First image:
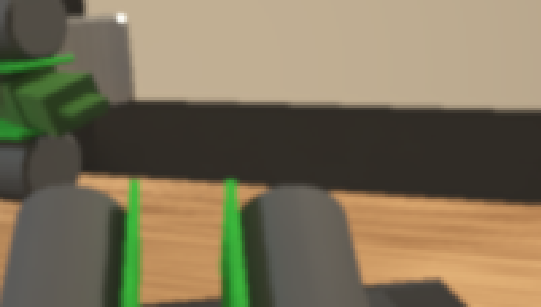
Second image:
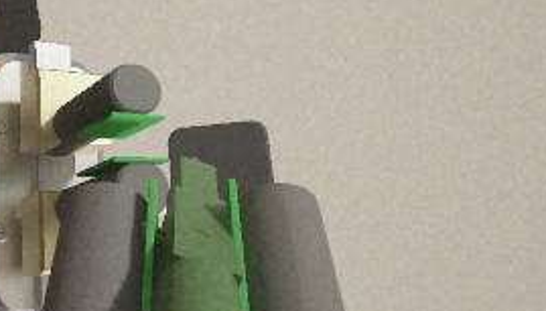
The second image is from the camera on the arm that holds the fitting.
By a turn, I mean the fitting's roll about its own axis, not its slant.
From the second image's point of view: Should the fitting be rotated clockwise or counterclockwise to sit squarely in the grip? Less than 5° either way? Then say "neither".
Counterclockwise
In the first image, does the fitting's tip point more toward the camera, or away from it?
Toward
